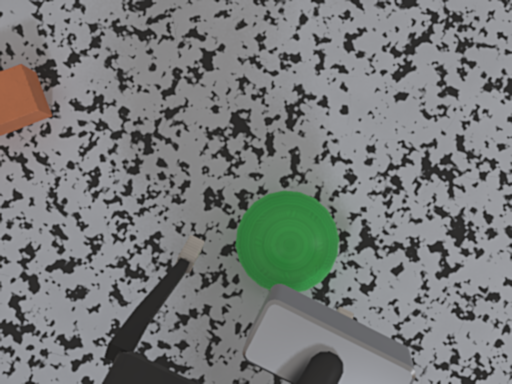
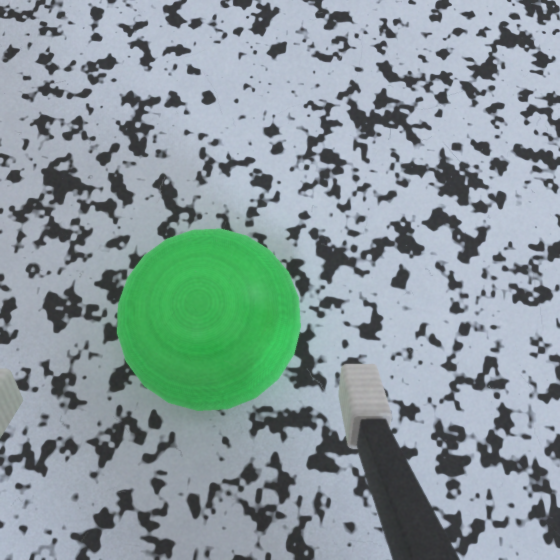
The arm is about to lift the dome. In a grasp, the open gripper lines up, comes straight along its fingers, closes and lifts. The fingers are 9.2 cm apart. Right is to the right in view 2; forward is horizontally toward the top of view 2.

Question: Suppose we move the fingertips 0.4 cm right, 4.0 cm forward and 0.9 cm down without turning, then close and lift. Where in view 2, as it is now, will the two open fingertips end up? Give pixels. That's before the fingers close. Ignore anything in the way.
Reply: (61, 258) and (342, 256)

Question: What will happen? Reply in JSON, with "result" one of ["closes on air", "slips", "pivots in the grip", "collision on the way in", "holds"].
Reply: {"result": "slips"}

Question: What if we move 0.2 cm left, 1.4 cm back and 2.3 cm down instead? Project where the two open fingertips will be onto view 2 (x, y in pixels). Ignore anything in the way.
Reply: (44, 426) and (323, 422)

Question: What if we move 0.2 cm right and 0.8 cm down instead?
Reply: (40, 384) and (341, 380)

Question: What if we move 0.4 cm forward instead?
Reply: (20, 369) and (339, 365)

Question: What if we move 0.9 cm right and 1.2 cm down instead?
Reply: (68, 384) and (360, 380)
